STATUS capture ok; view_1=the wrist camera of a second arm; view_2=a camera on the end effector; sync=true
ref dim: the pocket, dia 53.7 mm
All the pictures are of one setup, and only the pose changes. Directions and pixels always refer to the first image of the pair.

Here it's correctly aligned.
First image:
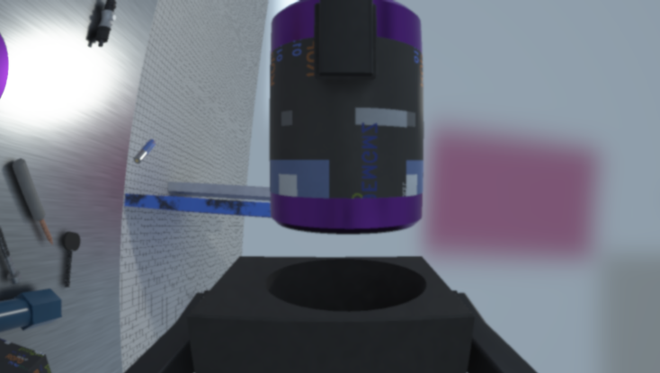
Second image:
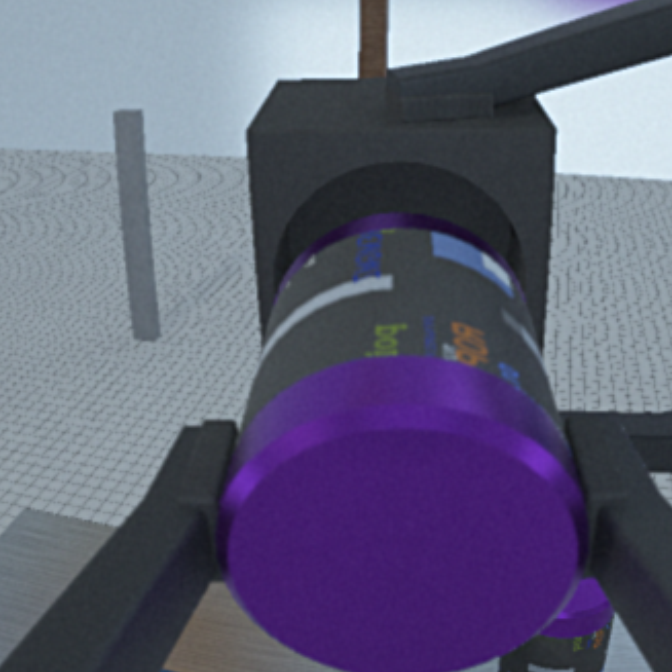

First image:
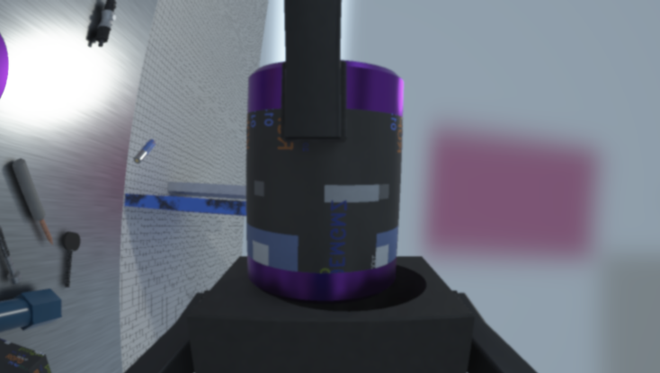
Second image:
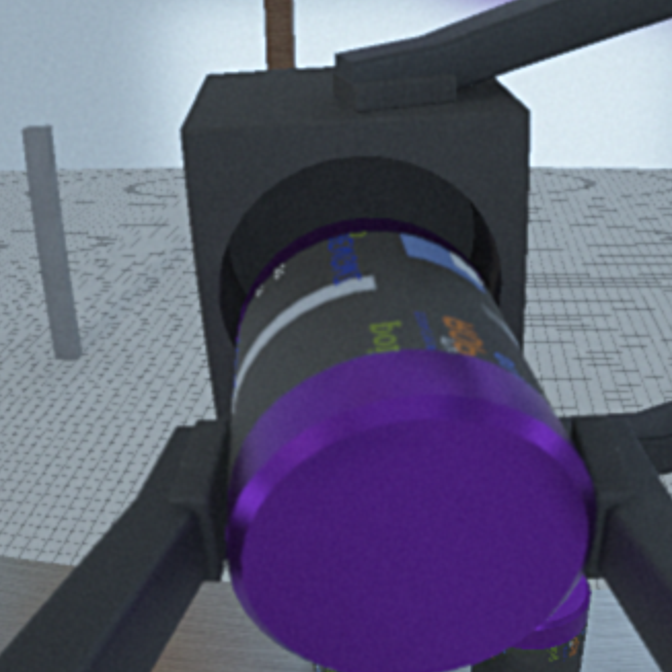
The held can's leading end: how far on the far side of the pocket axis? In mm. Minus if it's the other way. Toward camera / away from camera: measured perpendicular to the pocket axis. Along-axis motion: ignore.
0
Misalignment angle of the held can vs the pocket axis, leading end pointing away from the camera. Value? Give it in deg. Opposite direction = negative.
1
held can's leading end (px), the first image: (321, 278)
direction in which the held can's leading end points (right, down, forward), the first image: [-0.03, 0.99, 0.16]

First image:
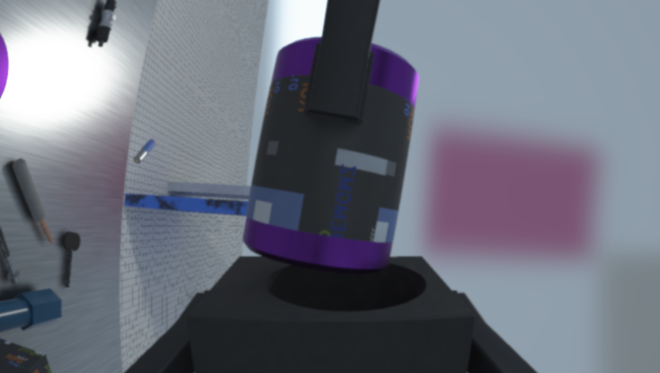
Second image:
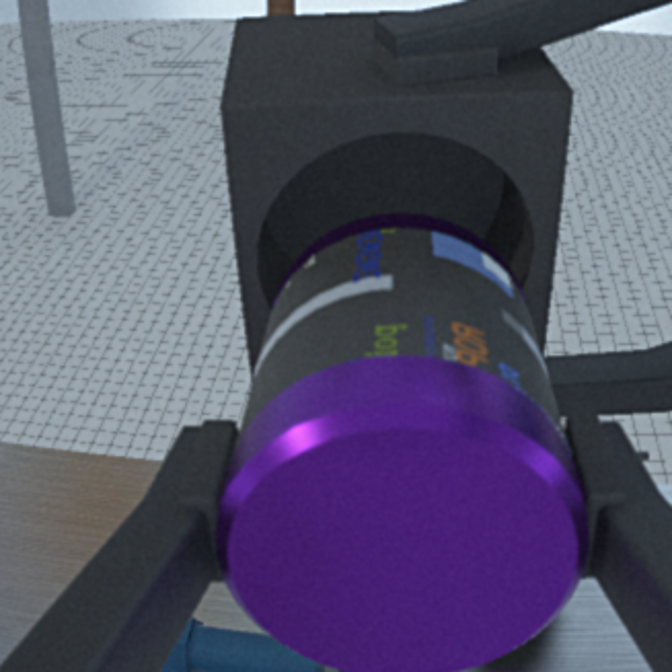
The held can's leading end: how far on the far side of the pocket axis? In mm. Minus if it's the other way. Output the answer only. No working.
0
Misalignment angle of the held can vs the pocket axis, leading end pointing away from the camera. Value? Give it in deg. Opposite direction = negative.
-6
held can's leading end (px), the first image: (314, 256)
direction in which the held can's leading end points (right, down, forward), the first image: [-0.17, 0.98, 0.03]

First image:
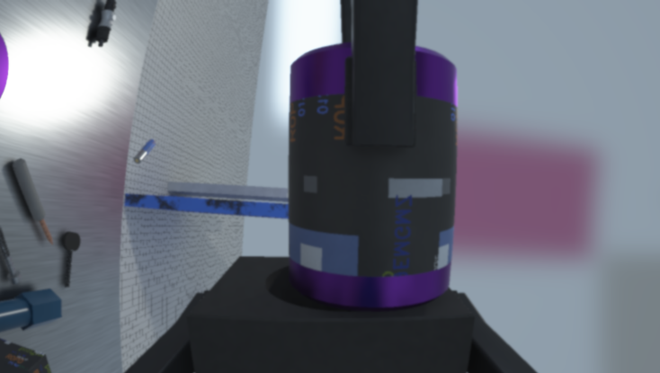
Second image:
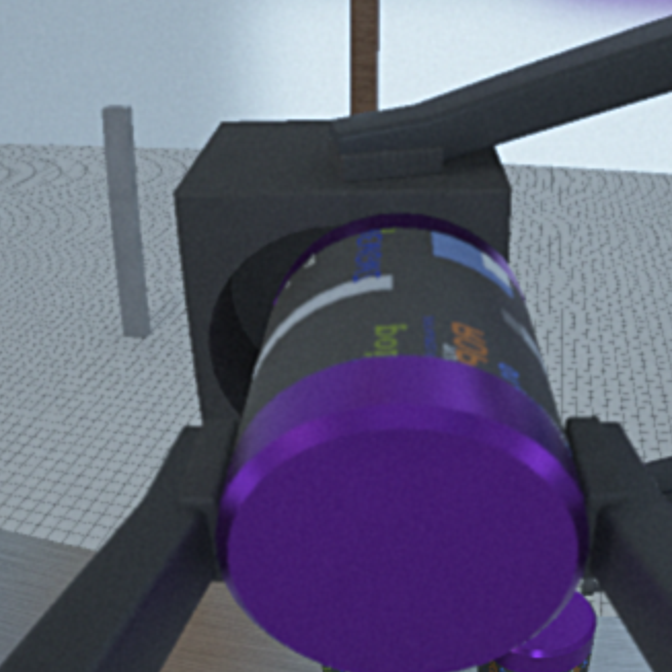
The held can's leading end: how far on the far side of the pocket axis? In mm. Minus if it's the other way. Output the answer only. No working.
-11
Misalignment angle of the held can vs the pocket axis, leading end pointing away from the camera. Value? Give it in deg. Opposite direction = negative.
0
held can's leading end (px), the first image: (369, 283)
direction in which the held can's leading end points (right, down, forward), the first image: [-0.01, 0.99, 0.13]
